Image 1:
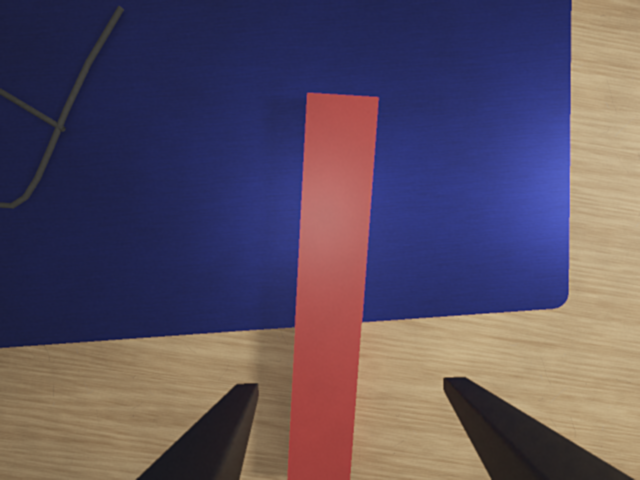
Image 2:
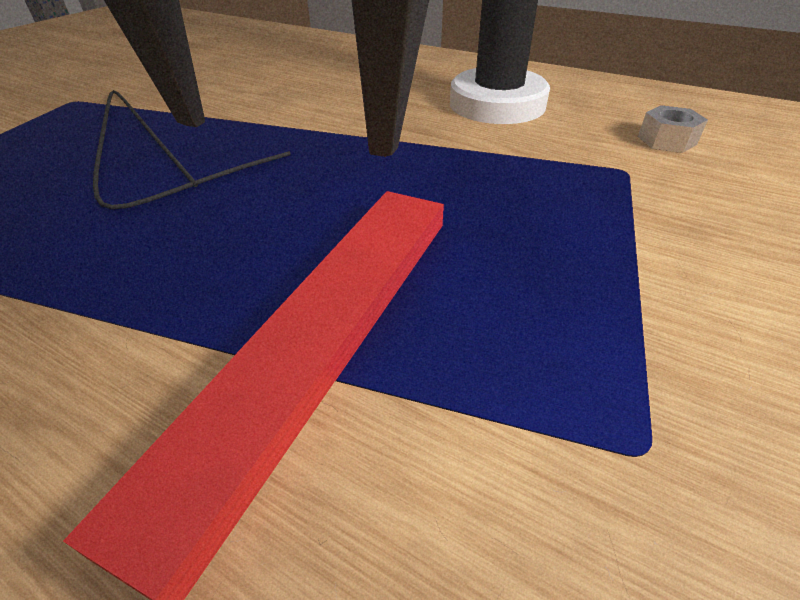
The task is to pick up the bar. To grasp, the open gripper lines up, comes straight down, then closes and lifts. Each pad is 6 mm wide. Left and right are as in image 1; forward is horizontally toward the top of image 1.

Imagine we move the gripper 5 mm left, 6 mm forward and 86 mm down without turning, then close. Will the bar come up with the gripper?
No.

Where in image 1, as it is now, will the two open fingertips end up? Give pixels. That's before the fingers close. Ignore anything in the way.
(273, 300) and (383, 297)

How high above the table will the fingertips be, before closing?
18 mm
